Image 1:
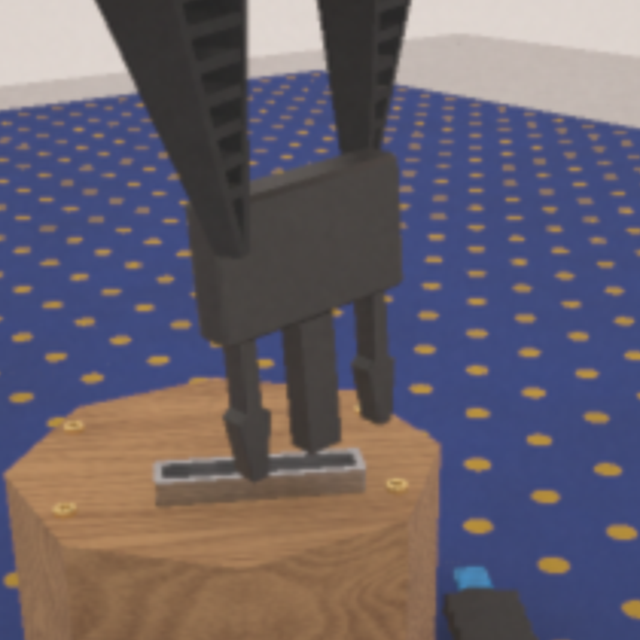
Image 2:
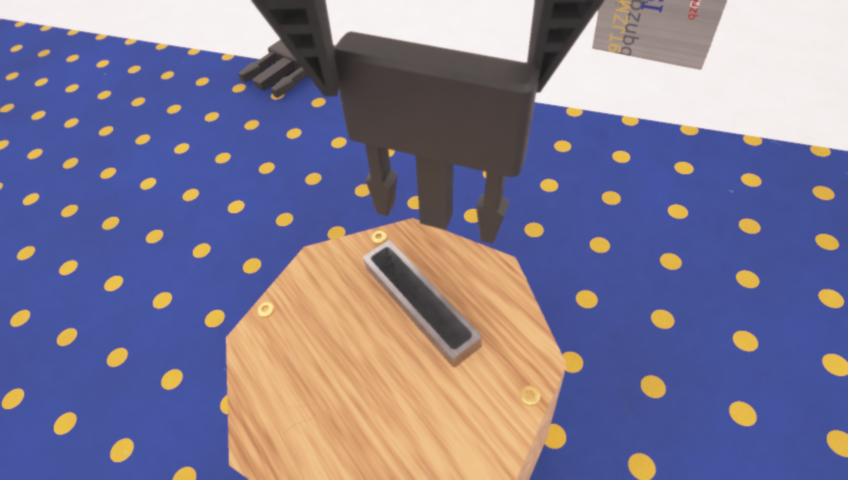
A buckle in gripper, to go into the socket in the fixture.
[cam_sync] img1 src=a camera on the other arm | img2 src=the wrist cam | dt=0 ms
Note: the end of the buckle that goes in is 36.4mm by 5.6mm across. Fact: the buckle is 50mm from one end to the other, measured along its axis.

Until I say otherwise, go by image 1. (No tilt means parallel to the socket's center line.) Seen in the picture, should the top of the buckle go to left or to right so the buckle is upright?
right

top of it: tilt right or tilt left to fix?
right

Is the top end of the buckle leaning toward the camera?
Yes

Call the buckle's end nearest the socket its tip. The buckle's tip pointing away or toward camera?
away

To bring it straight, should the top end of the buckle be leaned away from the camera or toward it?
Lean it 2 degrees away from the camera.

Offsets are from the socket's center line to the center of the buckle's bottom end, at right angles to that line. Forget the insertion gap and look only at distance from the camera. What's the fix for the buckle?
Move it away from the camera.

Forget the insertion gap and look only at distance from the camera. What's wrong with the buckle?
Too close to the camera.

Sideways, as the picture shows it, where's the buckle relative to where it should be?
Too far right

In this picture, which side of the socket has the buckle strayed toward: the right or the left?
It has strayed toward the right.

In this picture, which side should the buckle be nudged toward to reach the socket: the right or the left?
It should be nudged toward the left.

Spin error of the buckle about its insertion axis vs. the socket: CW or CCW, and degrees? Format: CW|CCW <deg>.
CCW 33

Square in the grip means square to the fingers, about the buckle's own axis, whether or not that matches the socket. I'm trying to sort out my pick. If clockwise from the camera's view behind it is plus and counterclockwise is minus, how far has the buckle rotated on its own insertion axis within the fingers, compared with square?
19°

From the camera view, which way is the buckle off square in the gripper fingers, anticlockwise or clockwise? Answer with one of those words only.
clockwise

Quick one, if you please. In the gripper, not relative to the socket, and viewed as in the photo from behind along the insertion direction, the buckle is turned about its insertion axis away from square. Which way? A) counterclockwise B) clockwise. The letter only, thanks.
B
